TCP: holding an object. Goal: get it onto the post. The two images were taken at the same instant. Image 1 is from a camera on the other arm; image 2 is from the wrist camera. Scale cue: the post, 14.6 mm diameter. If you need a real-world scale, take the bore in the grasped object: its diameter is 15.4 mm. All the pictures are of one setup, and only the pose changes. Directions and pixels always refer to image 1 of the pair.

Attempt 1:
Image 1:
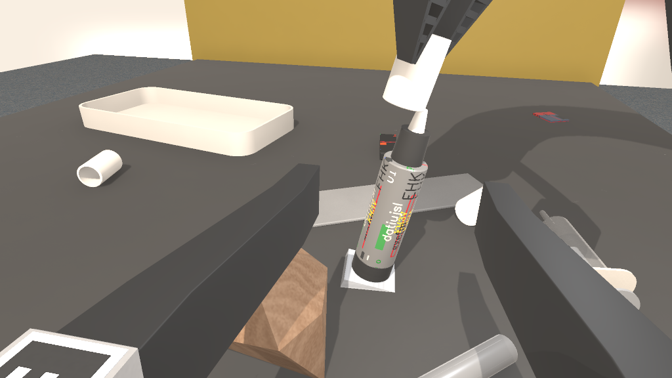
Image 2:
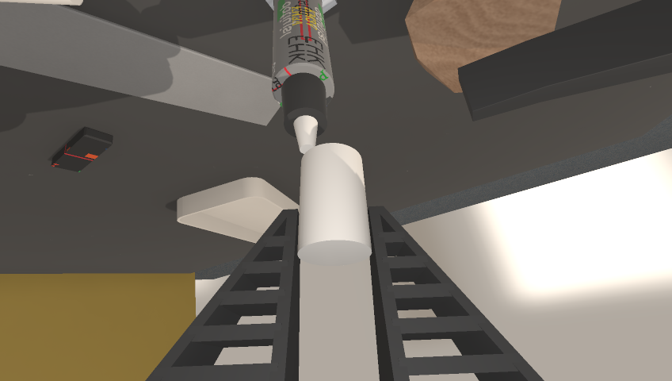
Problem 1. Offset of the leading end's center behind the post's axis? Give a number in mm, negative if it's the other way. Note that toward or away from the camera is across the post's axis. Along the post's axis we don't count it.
-3.7
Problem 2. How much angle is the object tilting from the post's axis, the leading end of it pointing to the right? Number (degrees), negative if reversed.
-3
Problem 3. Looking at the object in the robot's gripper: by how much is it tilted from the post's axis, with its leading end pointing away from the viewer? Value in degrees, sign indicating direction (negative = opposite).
-3
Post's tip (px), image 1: (422, 108)

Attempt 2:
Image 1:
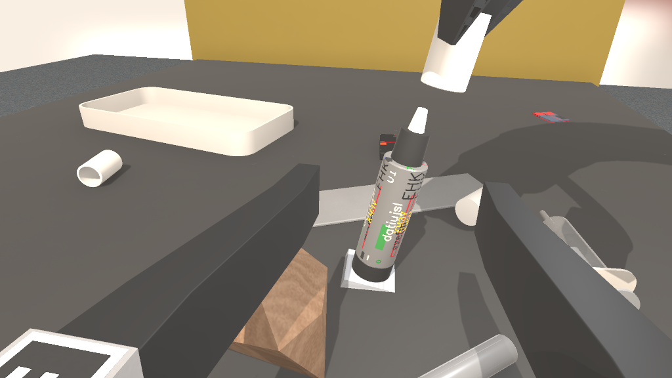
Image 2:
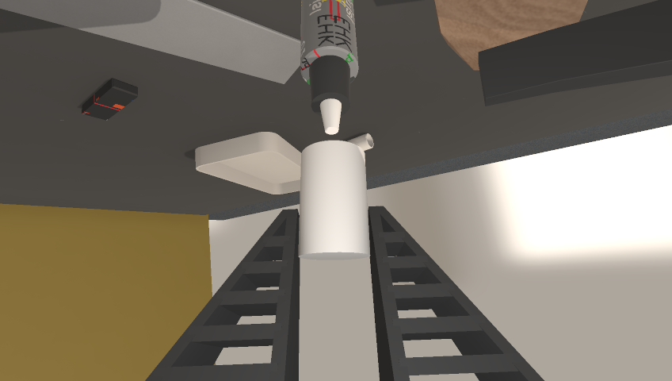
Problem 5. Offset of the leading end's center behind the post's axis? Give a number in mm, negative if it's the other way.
-1.9
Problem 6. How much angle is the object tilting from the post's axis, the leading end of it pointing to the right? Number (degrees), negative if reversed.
1
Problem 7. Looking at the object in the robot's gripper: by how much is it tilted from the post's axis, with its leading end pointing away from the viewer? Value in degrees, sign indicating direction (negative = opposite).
-2
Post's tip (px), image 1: (422, 108)

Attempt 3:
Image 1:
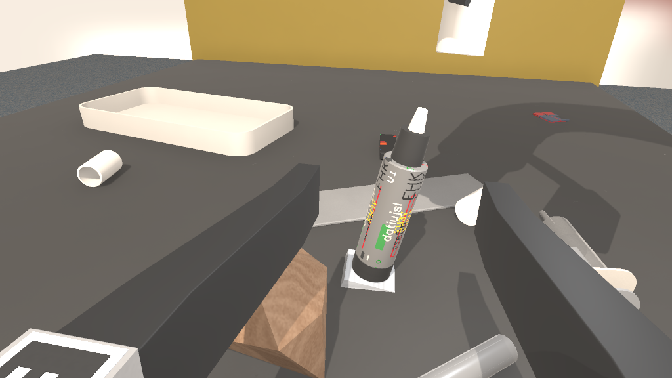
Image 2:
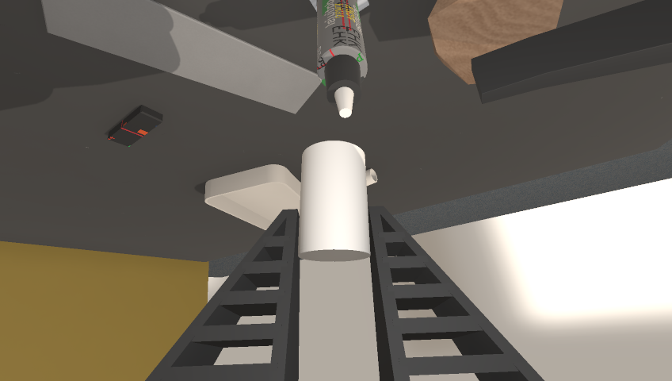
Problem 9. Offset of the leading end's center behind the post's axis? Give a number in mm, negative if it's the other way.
2.7
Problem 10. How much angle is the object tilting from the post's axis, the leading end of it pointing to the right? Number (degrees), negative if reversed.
9
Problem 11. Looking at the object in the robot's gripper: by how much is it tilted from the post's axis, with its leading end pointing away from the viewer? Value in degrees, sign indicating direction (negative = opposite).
-5
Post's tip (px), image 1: (422, 108)
